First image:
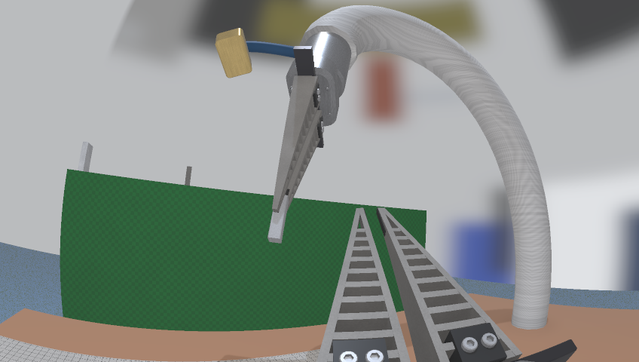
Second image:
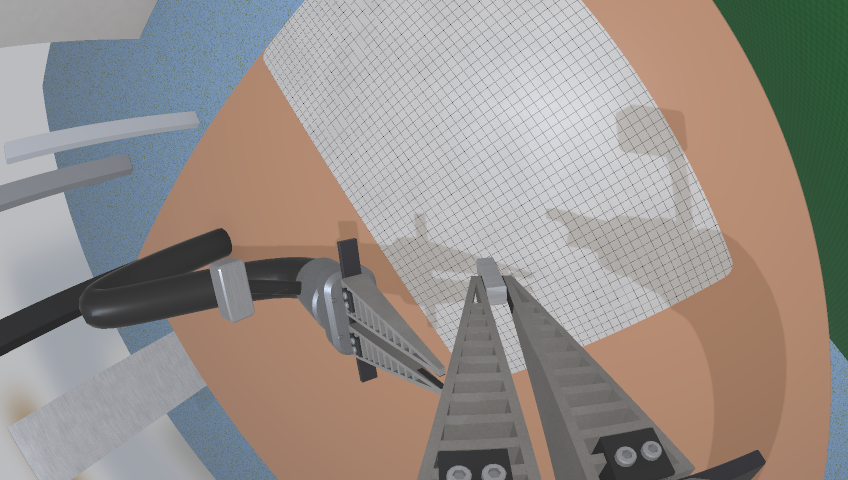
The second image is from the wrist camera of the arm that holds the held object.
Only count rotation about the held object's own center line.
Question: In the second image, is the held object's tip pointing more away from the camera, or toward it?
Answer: Away
